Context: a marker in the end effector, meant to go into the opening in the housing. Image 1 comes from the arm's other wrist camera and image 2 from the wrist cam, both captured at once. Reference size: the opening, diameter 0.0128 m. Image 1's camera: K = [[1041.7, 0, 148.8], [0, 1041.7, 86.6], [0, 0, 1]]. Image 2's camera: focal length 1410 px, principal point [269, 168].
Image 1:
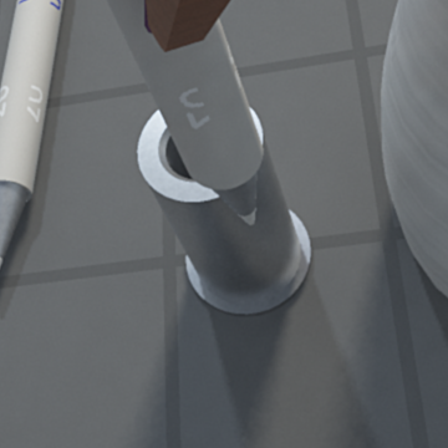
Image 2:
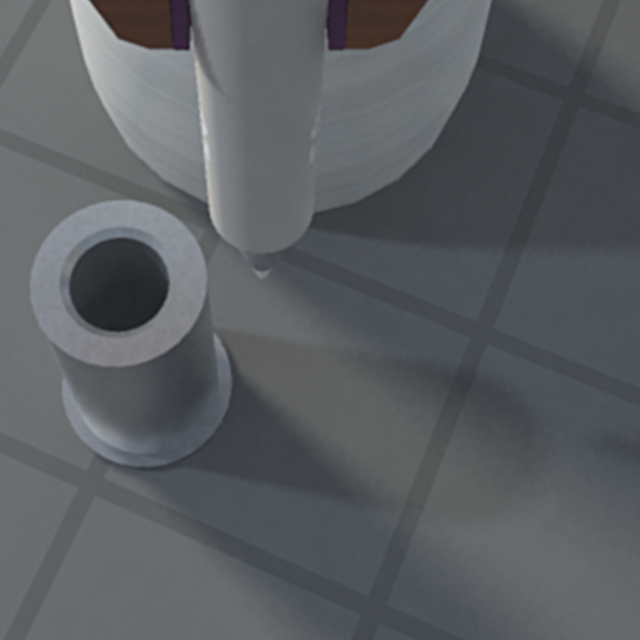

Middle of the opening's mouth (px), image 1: [199, 144]
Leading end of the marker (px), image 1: [251, 221]
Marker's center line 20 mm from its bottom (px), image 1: [226, 161]
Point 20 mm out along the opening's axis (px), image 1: [171, 81]
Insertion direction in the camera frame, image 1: [0.26, 0.55, 0.80]
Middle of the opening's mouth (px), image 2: [118, 281]
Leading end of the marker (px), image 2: [262, 274]
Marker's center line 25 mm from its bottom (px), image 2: [261, 194]
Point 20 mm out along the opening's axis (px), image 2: [101, 220]
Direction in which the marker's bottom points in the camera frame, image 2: [0.00, 0.42, 0.91]
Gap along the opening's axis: 0.1 mm
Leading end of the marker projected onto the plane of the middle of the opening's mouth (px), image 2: [262, 274]
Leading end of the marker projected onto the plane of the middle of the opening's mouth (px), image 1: [251, 222]
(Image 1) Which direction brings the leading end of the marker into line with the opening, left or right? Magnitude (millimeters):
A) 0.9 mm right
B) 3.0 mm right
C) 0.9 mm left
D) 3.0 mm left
D
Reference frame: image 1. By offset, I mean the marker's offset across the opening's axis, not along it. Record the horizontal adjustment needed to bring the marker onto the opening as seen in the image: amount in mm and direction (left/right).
3.0 mm left
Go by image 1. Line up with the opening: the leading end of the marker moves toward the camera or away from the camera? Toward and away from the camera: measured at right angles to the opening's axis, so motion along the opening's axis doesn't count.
Away
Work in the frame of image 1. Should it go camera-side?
No.
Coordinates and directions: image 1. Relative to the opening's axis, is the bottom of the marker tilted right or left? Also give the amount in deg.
0.0°
